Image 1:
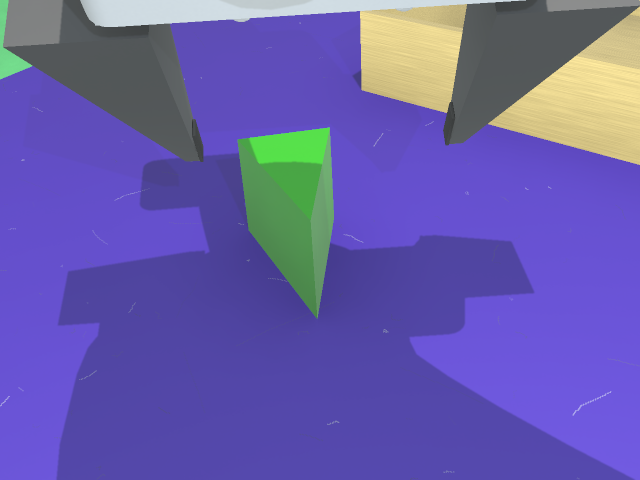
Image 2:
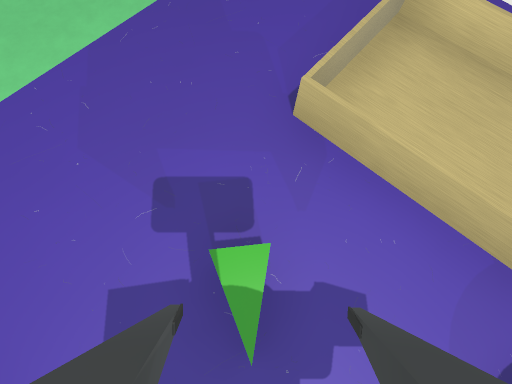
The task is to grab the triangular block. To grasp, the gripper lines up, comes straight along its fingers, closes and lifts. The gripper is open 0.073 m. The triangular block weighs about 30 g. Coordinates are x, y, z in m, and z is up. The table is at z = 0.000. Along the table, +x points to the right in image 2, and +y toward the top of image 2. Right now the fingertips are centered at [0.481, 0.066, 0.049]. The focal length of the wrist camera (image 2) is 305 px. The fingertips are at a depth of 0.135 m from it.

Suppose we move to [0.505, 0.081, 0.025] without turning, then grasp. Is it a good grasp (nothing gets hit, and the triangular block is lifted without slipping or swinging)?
No.
